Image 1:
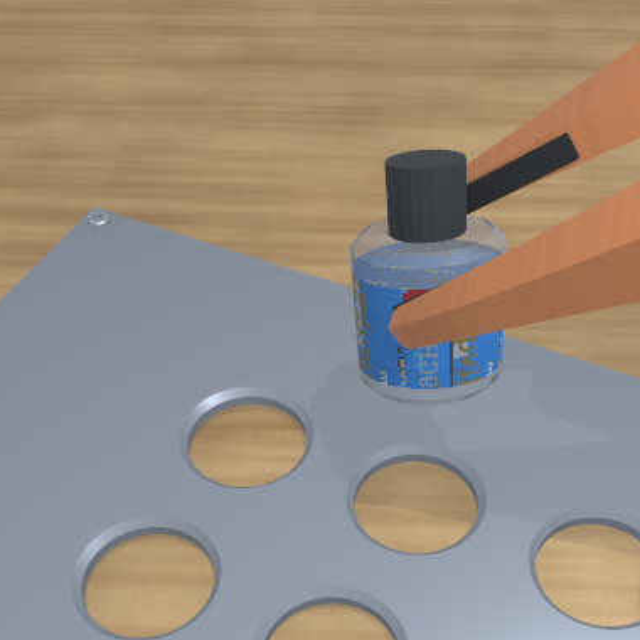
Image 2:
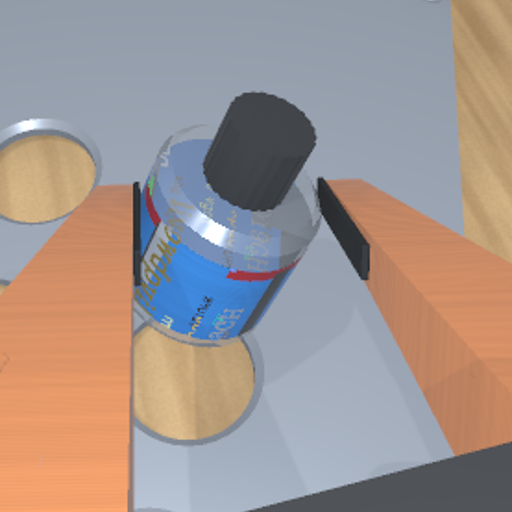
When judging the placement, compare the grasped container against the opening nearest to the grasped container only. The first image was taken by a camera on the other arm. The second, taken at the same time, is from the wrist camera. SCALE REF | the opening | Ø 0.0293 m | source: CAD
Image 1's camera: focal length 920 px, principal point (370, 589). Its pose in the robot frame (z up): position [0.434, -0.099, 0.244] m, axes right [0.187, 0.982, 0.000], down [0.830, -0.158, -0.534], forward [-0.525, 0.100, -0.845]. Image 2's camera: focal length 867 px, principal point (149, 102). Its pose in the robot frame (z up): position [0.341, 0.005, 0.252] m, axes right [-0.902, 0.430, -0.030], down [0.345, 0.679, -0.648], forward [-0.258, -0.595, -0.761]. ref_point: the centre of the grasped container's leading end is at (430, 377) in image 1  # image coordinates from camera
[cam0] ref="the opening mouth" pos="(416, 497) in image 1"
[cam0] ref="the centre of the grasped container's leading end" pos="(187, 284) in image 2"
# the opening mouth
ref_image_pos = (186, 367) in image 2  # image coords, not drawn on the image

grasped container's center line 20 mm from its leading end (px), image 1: (428, 276)
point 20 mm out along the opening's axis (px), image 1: (420, 439)
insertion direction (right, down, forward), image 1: [0.00, 0.53, 0.85]
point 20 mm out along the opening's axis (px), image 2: (186, 324)
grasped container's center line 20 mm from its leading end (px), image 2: (226, 211)
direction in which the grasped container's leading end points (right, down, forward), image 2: [-0.29, 0.73, 0.62]
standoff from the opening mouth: 0.0384 m
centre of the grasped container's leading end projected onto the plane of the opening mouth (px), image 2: (187, 372)
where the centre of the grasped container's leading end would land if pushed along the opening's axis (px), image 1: (421, 498)
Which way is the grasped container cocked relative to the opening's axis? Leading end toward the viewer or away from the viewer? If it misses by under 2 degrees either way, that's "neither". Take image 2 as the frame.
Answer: toward
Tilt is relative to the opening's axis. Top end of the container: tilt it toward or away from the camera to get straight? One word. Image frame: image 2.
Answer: toward
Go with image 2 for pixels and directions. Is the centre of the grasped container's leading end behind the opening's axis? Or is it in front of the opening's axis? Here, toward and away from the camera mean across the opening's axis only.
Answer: in front
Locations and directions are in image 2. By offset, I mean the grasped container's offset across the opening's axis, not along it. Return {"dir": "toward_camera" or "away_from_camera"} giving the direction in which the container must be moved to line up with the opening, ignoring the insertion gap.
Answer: {"dir": "away_from_camera"}
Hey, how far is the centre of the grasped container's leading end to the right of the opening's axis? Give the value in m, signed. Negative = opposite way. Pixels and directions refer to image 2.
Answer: 0.0001
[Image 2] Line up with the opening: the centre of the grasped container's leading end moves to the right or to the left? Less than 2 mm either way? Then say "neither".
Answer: neither
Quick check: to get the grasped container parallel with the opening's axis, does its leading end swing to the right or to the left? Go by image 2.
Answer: right
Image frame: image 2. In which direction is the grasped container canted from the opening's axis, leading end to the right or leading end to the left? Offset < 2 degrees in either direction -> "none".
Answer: left
